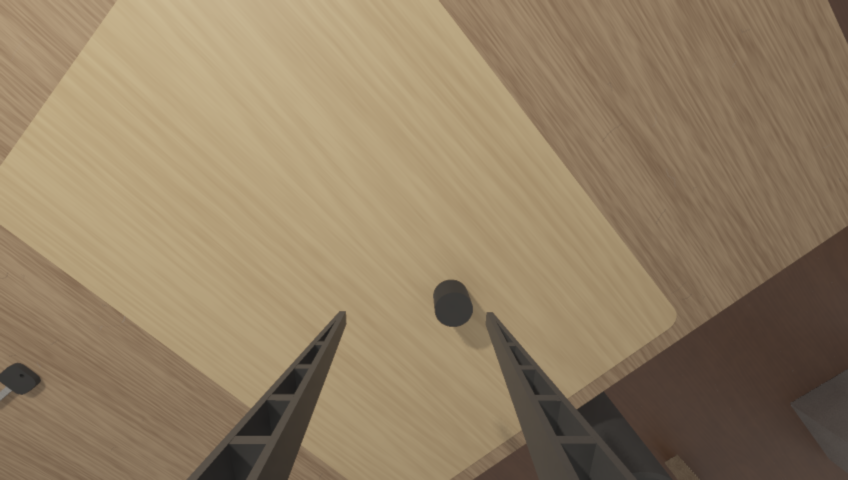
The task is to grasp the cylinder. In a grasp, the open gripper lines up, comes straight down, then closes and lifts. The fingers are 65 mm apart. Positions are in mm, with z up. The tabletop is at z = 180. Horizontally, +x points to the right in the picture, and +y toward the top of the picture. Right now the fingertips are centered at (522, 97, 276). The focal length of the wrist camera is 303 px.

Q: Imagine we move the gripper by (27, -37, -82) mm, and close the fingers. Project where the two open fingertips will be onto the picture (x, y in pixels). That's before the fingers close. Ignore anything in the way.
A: (410, 304) and (496, 305)

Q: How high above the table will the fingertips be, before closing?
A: 15 mm

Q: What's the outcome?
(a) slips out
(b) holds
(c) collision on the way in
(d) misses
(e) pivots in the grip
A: b
